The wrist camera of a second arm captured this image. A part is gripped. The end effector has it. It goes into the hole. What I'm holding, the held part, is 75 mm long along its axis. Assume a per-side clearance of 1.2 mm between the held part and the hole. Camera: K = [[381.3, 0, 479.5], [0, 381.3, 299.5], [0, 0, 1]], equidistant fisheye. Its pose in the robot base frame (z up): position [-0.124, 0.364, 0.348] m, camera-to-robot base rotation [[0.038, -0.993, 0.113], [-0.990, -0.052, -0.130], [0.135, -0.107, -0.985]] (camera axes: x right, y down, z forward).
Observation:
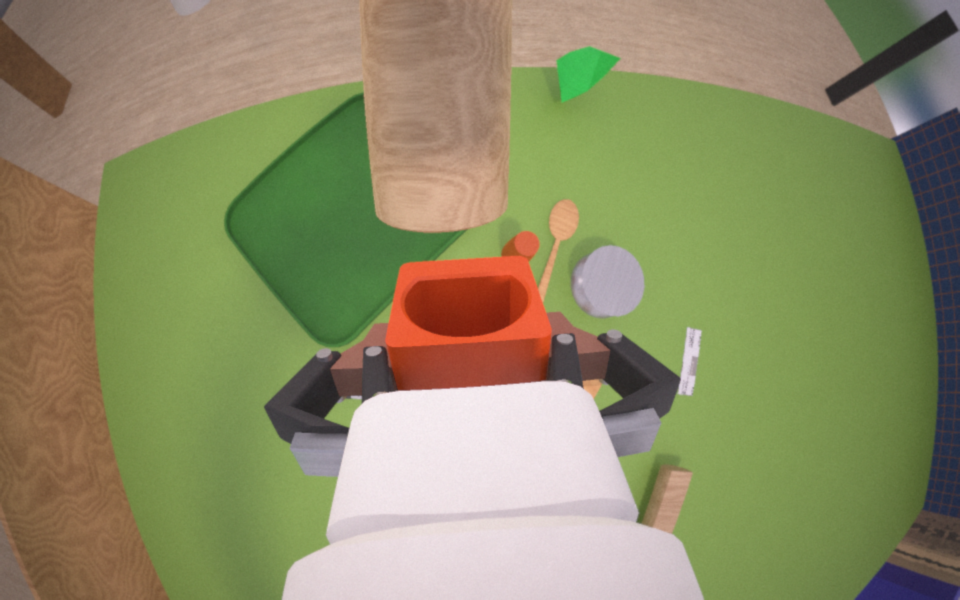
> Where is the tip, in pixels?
(441,206)
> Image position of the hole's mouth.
(465,294)
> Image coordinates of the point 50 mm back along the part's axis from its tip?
(435,10)
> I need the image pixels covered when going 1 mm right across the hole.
3.4
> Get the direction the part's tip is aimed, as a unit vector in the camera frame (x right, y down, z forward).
[0.00, 0.82, 0.57]
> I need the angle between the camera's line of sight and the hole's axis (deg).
56 deg
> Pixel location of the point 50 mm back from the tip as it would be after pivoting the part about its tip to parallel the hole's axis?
(428,11)
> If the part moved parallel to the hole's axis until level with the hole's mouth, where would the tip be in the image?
(449,292)
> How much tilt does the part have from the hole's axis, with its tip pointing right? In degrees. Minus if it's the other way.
-2
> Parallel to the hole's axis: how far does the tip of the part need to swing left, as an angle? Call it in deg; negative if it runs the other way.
-2
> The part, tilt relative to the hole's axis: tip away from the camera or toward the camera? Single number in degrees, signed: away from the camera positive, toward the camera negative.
0
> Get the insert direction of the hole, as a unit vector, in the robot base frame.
[-0.75, -0.15, -0.65]
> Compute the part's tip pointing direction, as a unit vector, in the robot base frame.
[-0.75, -0.12, -0.65]
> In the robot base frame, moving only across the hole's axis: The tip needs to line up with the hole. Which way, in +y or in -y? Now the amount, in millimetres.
-y, 5 mm
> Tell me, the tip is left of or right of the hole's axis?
left
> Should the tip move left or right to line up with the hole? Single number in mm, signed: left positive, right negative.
-5
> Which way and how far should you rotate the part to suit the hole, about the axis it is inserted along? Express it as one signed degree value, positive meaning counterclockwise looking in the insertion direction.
+21°
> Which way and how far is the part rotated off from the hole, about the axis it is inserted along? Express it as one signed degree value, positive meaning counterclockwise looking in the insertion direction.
-21°
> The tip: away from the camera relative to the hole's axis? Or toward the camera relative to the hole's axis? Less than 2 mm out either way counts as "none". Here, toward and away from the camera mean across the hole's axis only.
none
